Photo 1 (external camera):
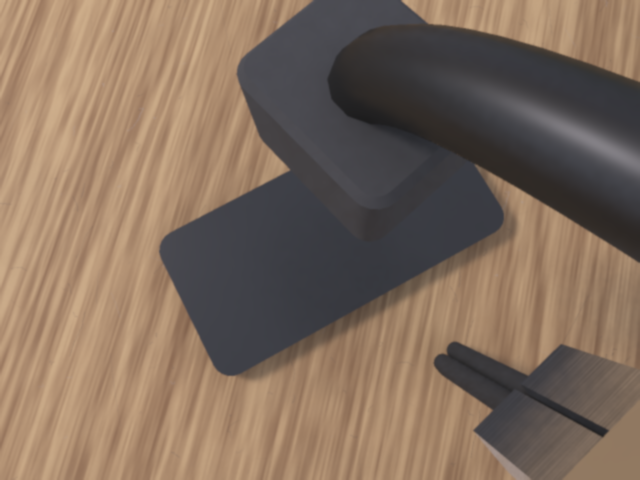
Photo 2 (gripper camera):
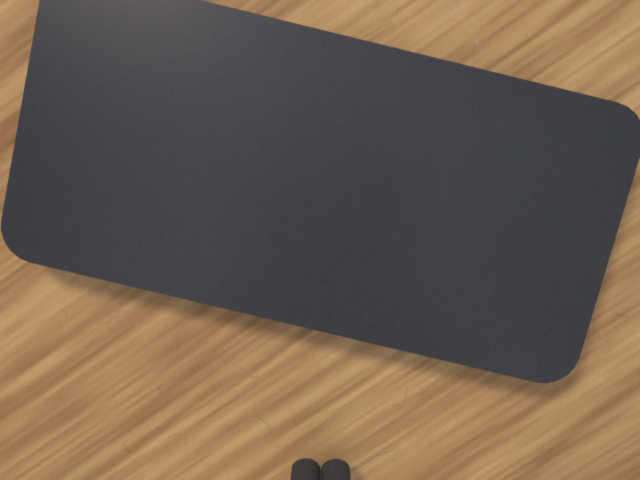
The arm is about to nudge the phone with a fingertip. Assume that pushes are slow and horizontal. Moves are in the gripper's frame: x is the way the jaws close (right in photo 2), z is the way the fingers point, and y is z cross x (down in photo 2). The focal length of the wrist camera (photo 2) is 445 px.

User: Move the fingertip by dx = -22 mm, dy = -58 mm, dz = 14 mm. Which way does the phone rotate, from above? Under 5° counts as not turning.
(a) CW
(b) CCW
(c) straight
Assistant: a
